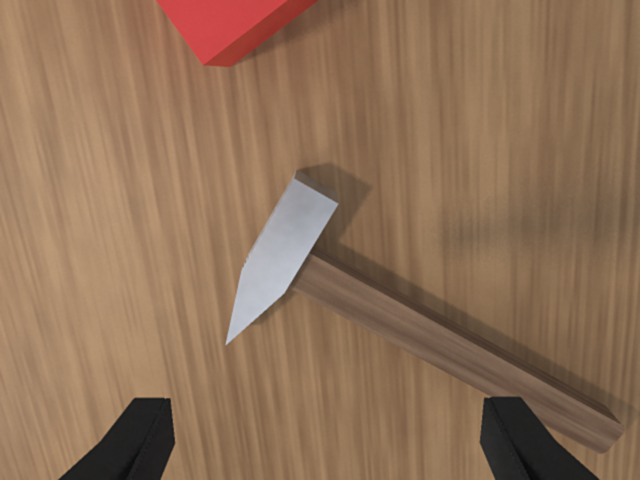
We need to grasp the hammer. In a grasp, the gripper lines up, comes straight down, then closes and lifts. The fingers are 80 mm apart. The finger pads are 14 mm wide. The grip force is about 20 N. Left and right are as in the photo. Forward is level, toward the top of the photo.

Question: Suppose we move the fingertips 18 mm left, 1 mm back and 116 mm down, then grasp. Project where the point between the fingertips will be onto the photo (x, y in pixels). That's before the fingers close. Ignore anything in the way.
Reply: (287, 268)

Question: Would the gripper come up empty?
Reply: No.

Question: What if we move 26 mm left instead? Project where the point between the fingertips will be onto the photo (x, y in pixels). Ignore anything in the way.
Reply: (226, 419)

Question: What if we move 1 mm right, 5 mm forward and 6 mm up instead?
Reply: (332, 417)

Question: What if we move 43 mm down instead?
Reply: (326, 340)

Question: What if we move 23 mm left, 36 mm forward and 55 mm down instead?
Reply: (257, 229)

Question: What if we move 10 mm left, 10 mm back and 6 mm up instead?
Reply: (286, 466)

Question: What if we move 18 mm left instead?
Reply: (257, 418)
